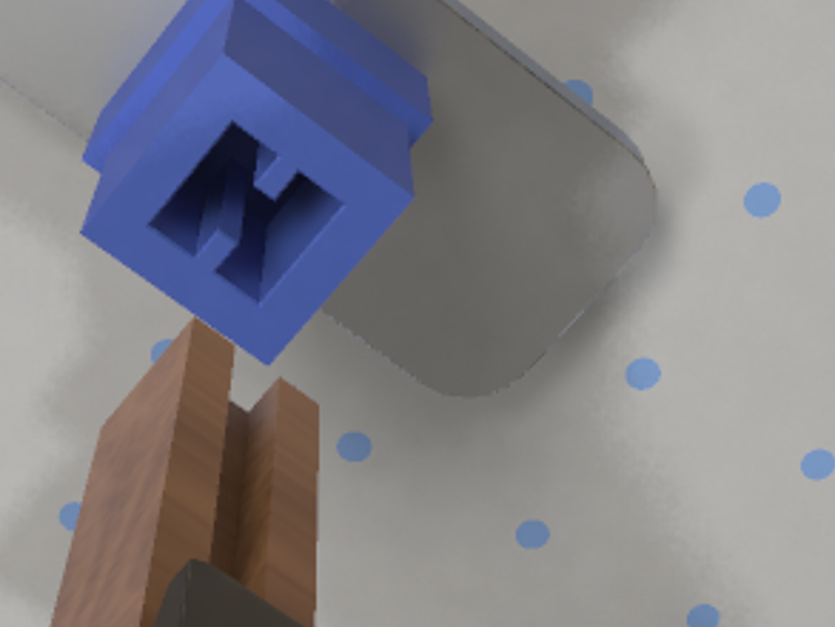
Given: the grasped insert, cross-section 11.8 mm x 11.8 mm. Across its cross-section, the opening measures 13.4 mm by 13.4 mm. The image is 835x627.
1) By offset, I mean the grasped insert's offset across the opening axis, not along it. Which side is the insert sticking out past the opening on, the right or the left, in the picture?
left
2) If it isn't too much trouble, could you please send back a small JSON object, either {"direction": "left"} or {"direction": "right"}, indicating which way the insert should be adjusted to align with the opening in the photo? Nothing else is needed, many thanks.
{"direction": "right"}
